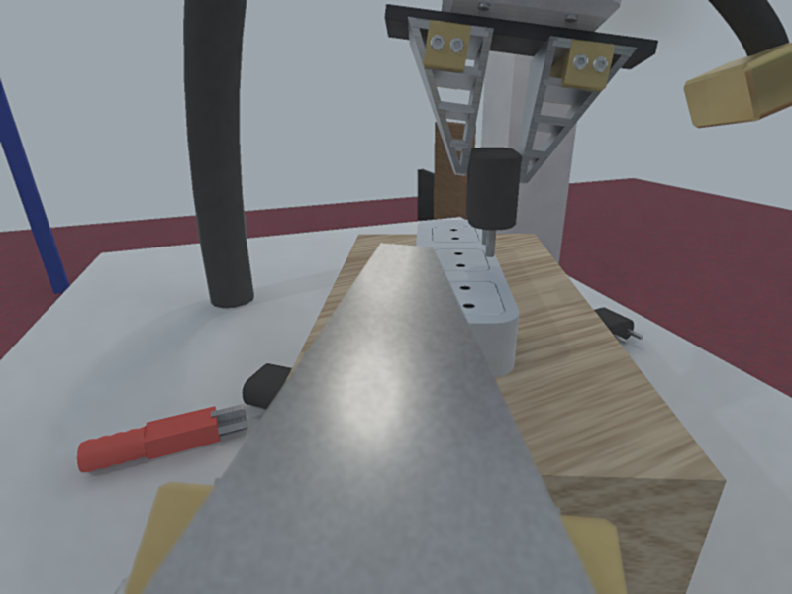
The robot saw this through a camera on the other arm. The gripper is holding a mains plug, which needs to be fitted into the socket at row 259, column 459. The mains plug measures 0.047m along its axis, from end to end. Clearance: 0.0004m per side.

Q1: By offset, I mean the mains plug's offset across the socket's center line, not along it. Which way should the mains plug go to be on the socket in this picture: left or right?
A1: left

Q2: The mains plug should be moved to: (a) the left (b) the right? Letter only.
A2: a

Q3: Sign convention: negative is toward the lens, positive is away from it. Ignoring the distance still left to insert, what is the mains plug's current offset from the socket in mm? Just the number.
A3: -14

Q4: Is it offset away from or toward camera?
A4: Toward

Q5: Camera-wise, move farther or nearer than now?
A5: Farther
